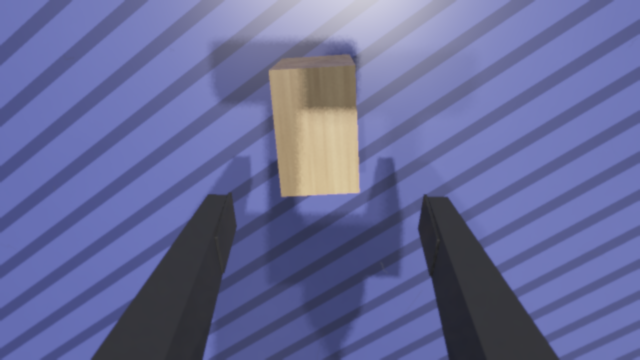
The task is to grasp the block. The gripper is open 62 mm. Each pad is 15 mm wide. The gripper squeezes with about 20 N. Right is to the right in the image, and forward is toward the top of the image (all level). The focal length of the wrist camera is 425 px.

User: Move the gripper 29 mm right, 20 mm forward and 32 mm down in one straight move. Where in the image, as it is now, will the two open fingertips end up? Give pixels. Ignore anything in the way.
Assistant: (323, 128) and (483, 129)

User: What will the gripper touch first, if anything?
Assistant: The block
